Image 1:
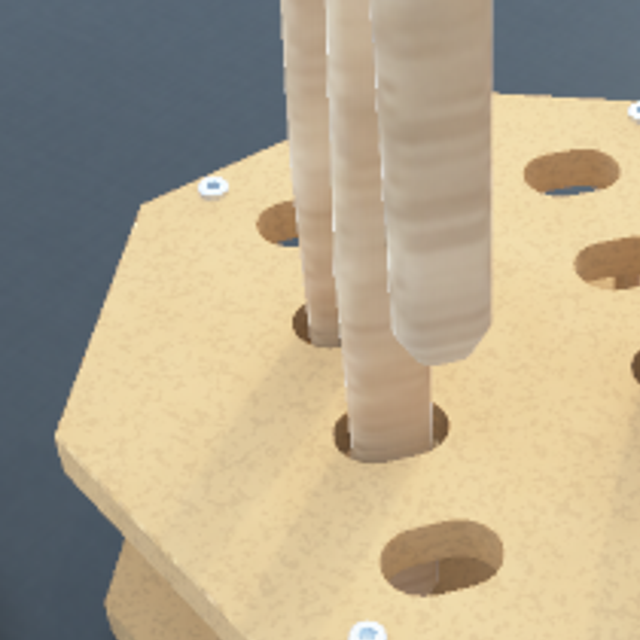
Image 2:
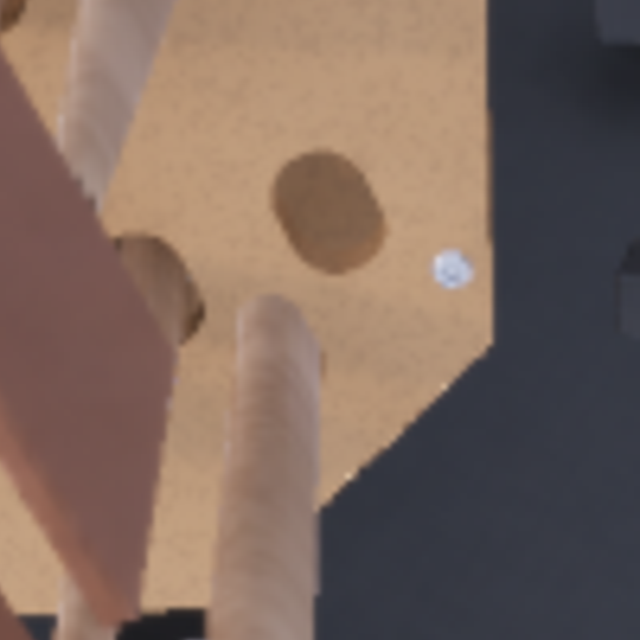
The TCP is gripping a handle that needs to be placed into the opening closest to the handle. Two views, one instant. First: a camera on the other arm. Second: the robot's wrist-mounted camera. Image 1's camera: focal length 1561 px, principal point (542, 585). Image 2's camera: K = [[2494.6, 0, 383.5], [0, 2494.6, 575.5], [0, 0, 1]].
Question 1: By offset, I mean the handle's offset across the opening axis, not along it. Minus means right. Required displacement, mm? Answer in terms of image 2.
-5 mm
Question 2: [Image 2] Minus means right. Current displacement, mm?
5 mm
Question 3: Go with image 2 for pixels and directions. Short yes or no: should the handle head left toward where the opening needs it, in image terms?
No
